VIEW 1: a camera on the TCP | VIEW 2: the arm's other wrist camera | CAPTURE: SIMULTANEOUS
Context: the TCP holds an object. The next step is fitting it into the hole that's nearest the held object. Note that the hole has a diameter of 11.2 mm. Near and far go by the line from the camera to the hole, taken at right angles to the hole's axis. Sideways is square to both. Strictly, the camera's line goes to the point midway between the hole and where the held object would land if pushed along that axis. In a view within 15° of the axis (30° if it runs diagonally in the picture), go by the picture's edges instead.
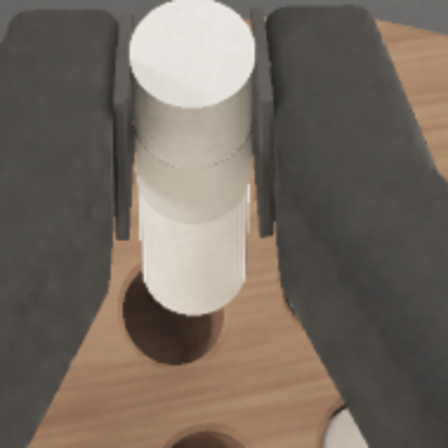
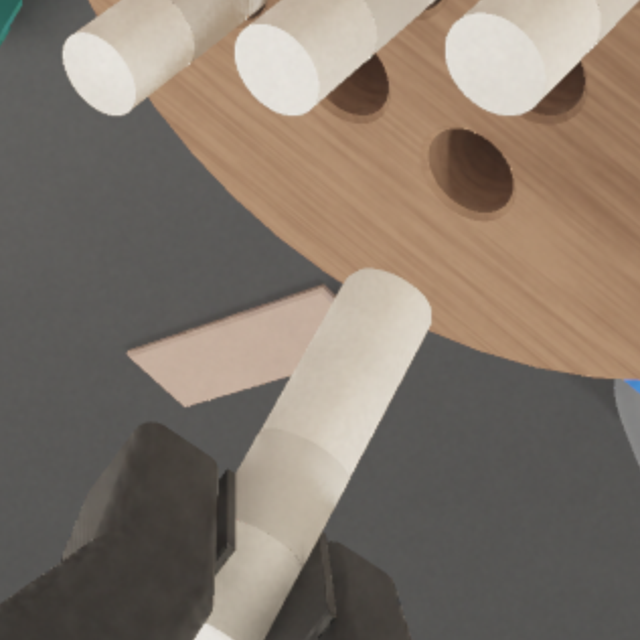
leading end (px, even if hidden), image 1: [194, 269]
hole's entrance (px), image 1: [175, 310]

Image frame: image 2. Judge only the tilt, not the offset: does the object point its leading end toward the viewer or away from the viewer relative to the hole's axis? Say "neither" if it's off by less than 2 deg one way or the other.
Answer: toward

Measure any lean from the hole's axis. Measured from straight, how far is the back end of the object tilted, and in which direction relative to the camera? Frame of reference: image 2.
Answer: 11.9°, away from the camera
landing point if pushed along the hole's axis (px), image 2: [490, 192]
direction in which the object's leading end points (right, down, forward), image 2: [0.45, -0.79, 0.42]
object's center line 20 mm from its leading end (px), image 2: [306, 451]
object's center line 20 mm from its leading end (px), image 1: [193, 174]
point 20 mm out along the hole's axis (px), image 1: [224, 264]
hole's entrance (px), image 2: [467, 174]
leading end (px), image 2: [391, 295]
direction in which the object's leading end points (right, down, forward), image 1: [-0.02, 0.62, 0.78]
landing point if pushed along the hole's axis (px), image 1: [145, 316]
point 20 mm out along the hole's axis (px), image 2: [371, 271]

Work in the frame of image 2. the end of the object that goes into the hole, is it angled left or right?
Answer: left

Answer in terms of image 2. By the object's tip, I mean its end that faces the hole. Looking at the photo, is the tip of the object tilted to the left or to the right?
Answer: To the left.

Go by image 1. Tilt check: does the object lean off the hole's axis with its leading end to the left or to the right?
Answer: right

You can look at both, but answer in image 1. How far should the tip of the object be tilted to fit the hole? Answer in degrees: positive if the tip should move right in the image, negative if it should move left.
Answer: -14.7°
